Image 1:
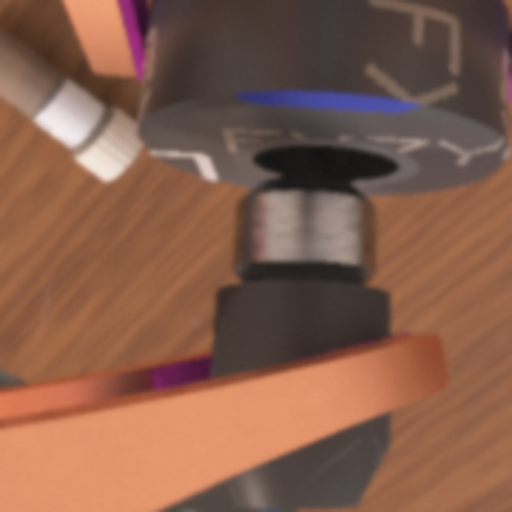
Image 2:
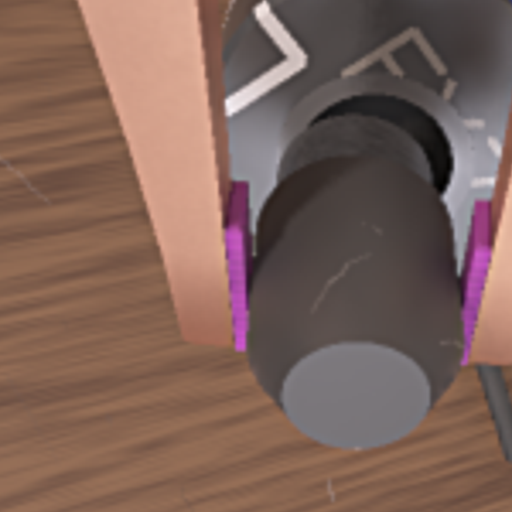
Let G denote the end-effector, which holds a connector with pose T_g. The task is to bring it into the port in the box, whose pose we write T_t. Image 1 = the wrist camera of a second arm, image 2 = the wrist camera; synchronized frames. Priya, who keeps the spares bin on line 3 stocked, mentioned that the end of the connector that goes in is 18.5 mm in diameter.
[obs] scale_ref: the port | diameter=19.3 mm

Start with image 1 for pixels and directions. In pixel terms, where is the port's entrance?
[325, 164]
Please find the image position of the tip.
[307, 188]
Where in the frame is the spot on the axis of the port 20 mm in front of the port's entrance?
[317, 318]
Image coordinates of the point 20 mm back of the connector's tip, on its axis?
[302, 342]
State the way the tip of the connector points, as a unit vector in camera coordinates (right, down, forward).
[0.01, -0.96, 0.28]
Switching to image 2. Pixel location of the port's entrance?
[375, 164]
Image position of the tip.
[354, 170]
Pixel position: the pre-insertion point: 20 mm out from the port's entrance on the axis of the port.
[370, 263]
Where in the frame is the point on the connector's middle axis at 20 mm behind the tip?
[355, 273]
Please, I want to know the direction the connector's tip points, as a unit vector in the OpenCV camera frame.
[-0.04, -0.73, 0.69]
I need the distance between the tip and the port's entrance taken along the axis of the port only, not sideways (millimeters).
3.1
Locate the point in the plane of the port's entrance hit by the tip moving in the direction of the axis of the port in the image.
[355, 156]
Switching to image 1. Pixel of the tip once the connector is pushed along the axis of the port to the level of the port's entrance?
[308, 166]
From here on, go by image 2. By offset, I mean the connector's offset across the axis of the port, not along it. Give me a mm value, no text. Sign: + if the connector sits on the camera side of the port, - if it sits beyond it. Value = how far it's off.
0.8
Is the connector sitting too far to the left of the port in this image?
Yes
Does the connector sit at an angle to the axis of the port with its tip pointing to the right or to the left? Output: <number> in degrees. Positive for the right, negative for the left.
-3
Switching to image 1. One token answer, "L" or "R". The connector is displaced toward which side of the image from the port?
L
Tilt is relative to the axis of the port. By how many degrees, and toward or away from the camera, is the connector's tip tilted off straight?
2 degrees, away from the camera.
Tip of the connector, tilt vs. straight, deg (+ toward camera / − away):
-2°
